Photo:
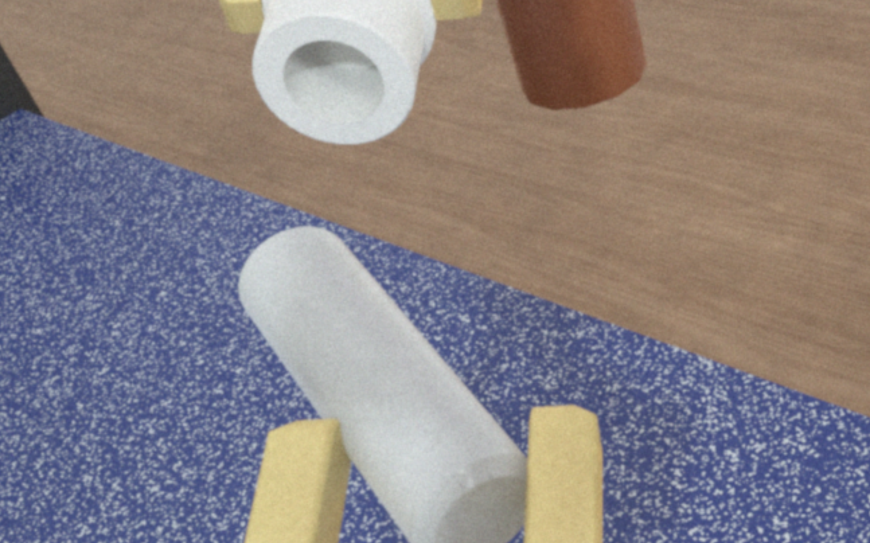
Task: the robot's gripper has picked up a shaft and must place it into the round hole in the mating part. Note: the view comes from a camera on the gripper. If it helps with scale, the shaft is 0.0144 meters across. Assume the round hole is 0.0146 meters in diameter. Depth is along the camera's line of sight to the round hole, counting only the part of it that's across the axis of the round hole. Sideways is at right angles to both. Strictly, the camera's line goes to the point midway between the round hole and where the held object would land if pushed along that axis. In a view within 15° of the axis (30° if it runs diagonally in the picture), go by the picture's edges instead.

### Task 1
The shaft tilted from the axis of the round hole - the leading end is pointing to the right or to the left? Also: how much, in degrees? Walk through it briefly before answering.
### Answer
Leading end at (291, 271)
30 mm back along its center line: (402, 414)
If it were straight, that would be at (243, 469)
The difference has a component of 139.6 px to the right
At about 9.51 px/mm, that's 139.6 / 9.51 = 14.7 mm
Its tail end leans asin(14.7 / 30) = 29° that way, so its leading end points to the left
So: Left, 29 degrees
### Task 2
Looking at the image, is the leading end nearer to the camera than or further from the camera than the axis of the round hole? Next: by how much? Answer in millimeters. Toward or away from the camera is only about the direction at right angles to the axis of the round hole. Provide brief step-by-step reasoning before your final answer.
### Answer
Leading end at (291, 271), round hole at (334, 83)
Gap along the axis ≈ 40.0 mm
Pushed straight in, it lands at (337, 76)
Its miss has a component of 7.0 px nearer to the camera
Scale that way ≈ 5.48 px/mm
Offset = 7.0 / 5.48 = 1.3 mm
So: Nearer, 1.3 mm
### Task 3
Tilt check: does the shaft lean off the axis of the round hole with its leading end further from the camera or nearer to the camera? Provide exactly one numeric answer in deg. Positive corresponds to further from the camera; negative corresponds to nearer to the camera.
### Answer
19
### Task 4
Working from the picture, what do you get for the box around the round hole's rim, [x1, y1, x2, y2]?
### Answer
[283, 40, 384, 123]
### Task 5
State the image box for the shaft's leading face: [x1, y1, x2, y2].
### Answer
[246, 231, 334, 309]
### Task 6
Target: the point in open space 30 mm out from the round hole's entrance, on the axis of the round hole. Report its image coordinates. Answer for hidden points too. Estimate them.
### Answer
(300, 222)
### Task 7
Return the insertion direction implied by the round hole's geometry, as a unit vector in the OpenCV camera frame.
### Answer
[-0.02, -0.77, 0.64]
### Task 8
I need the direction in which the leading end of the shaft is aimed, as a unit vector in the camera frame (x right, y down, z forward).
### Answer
[-0.58, -0.57, 0.58]
